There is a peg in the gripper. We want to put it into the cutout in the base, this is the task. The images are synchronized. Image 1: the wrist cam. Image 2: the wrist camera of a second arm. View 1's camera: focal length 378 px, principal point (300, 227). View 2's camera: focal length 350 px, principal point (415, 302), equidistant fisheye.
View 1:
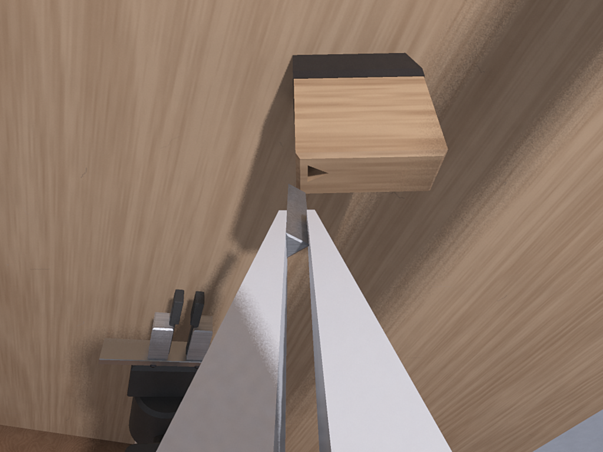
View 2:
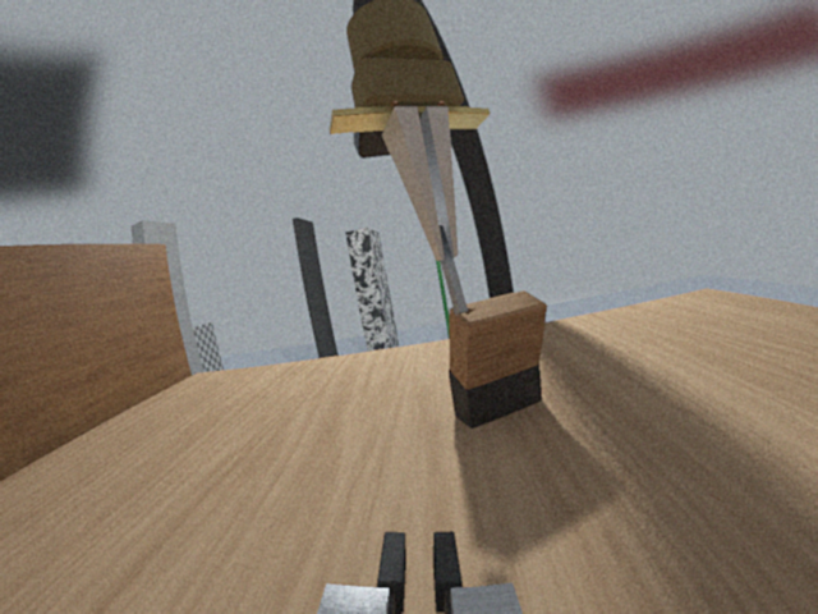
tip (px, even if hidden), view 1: (294, 192)
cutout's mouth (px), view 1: (314, 173)
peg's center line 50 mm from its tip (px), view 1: (294, 234)
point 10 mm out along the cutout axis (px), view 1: (315, 191)
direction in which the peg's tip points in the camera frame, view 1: [-0.02, -0.37, 0.93]
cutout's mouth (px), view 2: (467, 310)
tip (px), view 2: (461, 313)
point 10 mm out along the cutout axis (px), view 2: (468, 296)
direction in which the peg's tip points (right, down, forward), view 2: [0.25, 0.96, -0.13]
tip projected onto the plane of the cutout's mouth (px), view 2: (461, 318)
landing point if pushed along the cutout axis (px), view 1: (294, 185)
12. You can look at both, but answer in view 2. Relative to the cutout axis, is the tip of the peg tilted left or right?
right
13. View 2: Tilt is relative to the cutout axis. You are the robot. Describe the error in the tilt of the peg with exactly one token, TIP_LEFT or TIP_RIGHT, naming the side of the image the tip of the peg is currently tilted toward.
TIP_RIGHT
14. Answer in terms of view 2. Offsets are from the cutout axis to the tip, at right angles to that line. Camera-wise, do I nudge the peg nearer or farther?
farther
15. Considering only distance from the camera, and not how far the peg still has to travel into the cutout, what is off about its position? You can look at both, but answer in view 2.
It is too close to the camera
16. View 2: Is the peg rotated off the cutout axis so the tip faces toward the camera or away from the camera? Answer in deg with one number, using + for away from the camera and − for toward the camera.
-31
